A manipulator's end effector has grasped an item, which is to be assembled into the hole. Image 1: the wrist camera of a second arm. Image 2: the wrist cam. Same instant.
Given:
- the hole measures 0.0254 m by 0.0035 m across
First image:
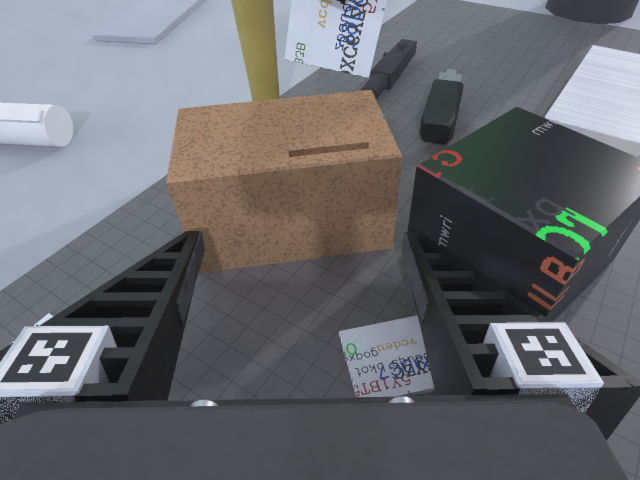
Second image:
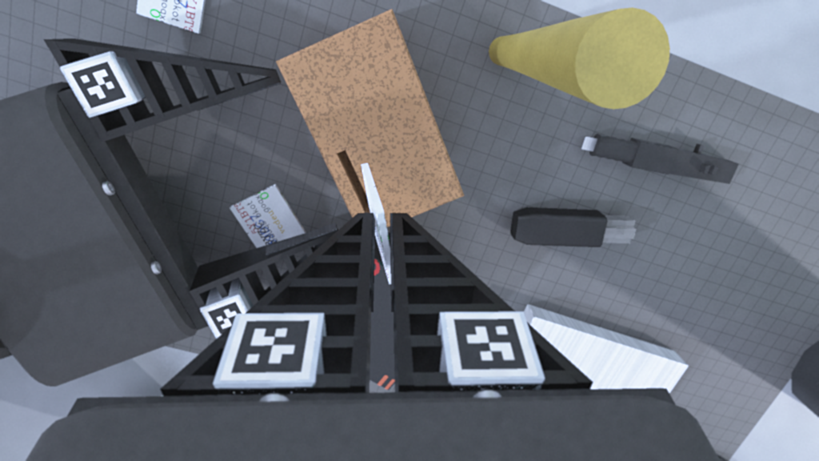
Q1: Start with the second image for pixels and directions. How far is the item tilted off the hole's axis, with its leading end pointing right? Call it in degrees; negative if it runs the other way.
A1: -11

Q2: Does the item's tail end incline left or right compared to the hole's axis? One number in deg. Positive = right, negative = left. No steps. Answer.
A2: 11

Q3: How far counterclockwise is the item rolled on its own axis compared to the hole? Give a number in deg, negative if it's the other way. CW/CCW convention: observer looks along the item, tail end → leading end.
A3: -14

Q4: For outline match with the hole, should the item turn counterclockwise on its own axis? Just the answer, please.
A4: yes

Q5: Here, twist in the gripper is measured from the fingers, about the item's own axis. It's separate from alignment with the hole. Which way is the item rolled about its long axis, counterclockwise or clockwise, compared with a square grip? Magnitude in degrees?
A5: 9° counterclockwise

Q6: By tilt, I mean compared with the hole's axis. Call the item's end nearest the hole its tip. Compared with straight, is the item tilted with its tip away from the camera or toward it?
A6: It's tilted with its tip toward the camera.

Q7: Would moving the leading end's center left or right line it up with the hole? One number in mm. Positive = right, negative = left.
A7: -5.8

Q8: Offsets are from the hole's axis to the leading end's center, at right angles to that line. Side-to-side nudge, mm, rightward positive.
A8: -5.8 mm

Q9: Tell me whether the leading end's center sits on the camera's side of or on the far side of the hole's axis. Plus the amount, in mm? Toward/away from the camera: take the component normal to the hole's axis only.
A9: 2.6 mm to the camera's side

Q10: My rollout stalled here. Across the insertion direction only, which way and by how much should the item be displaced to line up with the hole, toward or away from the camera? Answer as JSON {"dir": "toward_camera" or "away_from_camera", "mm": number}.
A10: {"dir": "away_from_camera", "mm": 2.6}
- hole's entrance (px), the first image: [329, 149]
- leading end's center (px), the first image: [327, 67]
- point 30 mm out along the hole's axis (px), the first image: [326, 51]
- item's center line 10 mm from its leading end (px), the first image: [333, 30]
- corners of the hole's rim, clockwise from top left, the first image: [288, 150], [368, 141], [371, 148], [289, 157]
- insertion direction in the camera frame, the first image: [0.03, 0.69, 0.72]
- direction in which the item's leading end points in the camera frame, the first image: [-0.18, 0.76, 0.63]
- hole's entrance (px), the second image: [355, 182]
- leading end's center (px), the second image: [370, 196]
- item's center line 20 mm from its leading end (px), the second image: [380, 227]
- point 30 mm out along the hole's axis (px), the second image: [350, 208]
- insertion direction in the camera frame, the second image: [-0.05, -0.37, 0.93]
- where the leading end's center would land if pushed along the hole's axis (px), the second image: [371, 178]
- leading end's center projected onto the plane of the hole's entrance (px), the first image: [329, 138]

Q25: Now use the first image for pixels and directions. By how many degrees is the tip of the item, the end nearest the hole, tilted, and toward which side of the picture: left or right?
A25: 12° to the left

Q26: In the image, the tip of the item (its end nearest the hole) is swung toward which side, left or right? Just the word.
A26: left
